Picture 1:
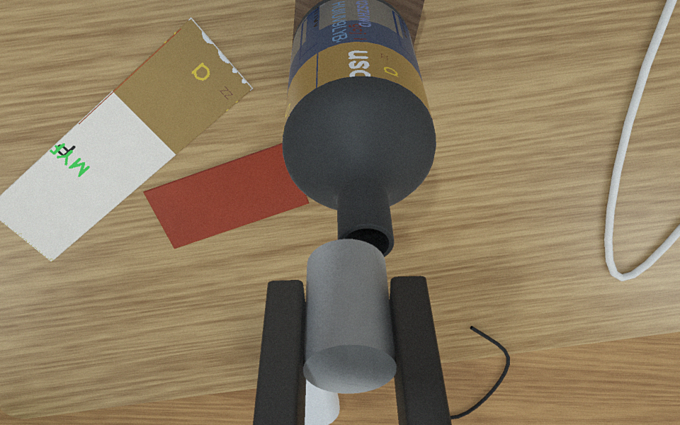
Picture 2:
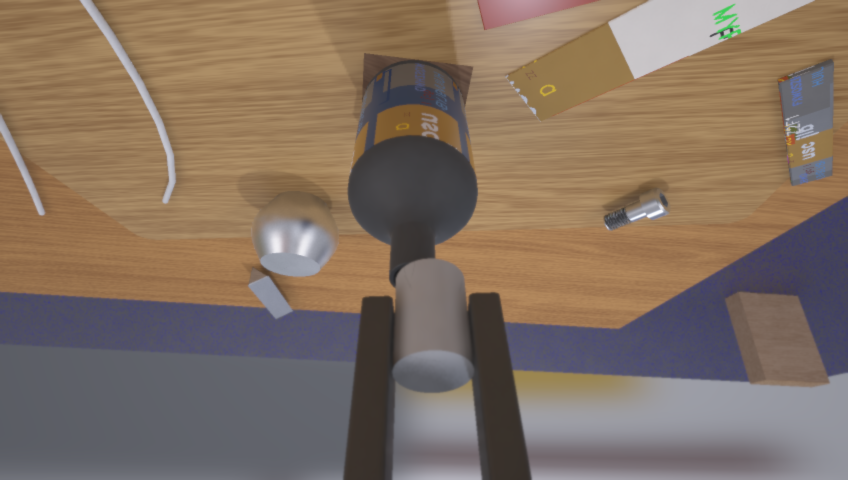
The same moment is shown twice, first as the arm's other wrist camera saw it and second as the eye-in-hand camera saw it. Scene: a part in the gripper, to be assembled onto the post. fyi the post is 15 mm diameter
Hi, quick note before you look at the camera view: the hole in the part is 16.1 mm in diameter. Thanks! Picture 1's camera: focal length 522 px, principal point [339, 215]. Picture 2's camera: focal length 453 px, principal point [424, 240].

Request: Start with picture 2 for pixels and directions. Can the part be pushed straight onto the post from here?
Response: No. Shift the part 5 mm to the left and 3 mm further from the camera. Then guide it straight on.
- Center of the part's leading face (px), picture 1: [346, 265]
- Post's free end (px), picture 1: [366, 244]
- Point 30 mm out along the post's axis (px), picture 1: [373, 342]
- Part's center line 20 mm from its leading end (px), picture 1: [348, 329]
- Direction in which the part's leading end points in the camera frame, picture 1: [-0.02, -0.69, 0.72]
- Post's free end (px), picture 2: [412, 278]
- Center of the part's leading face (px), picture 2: [430, 281]
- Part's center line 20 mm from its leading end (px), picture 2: [432, 337]
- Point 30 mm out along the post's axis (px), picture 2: [412, 363]
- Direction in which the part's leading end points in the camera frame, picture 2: [-0.02, -0.69, 0.72]
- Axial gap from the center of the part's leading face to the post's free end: 4 mm
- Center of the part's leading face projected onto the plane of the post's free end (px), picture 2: [429, 271]
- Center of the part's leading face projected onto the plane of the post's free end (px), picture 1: [345, 253]
